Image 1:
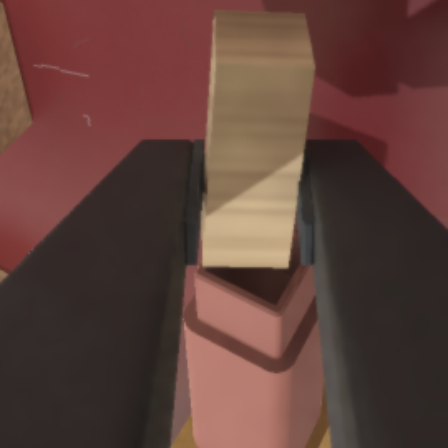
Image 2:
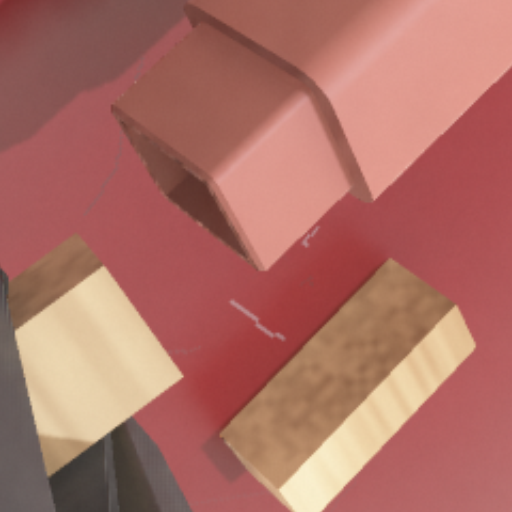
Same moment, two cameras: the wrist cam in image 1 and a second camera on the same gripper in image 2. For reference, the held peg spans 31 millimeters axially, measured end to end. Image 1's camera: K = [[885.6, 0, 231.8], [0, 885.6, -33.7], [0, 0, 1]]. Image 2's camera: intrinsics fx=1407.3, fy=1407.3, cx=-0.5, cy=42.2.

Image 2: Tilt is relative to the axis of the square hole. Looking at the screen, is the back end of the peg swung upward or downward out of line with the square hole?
upward
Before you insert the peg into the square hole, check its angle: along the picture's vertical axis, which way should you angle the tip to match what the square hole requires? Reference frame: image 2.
Up
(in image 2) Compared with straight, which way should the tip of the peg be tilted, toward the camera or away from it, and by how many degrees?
Away from the camera, 5°
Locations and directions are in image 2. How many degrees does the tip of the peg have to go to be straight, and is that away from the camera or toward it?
5°, away from the camera
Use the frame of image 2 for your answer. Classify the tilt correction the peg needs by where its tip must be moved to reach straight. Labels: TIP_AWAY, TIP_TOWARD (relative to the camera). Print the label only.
TIP_AWAY
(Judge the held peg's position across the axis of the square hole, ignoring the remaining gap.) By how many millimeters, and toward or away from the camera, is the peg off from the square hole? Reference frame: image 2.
3 mm toward the camera.
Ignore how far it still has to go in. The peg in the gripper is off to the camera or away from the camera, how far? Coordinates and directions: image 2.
To the camera, 3 mm.
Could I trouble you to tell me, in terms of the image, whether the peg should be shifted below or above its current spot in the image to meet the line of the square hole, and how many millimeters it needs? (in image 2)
Above, 3 mm
